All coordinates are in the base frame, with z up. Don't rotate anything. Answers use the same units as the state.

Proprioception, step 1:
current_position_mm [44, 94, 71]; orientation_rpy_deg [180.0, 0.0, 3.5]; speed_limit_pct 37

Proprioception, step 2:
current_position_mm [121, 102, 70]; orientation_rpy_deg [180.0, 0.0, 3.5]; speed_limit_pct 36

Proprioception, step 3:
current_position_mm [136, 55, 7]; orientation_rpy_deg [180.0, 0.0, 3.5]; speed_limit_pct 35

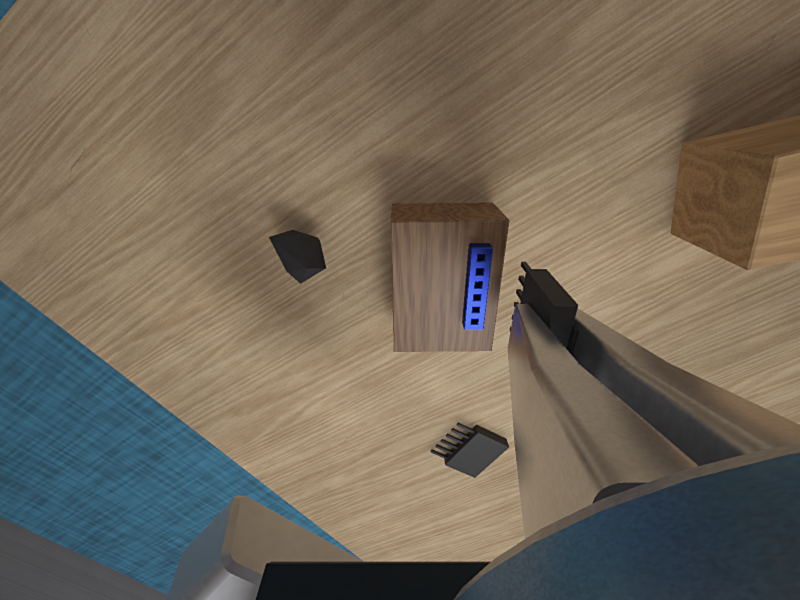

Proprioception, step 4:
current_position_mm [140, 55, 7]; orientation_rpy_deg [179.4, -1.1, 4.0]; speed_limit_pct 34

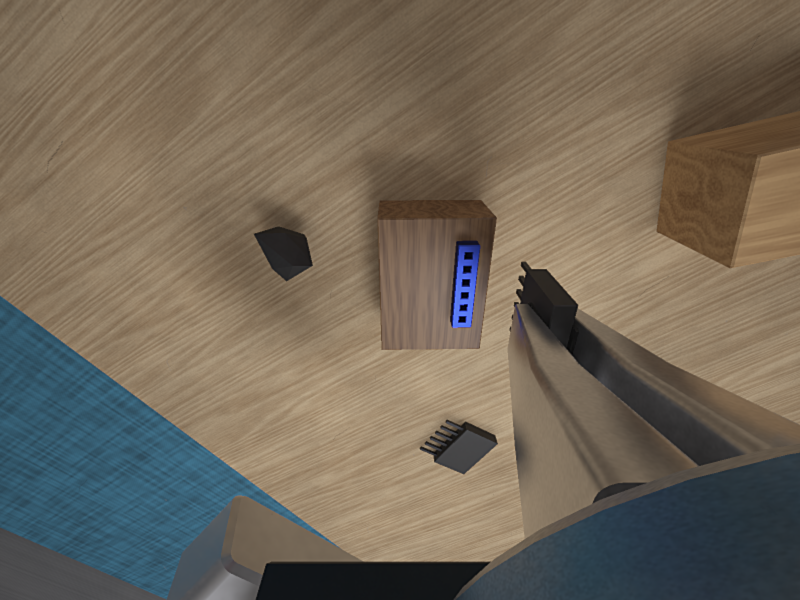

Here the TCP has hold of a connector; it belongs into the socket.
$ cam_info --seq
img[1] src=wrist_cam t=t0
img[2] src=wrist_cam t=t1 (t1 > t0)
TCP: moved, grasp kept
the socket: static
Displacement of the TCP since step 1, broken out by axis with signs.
[96, -39, -64]

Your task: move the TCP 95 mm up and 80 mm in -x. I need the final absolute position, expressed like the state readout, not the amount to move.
[60, 55, 102]
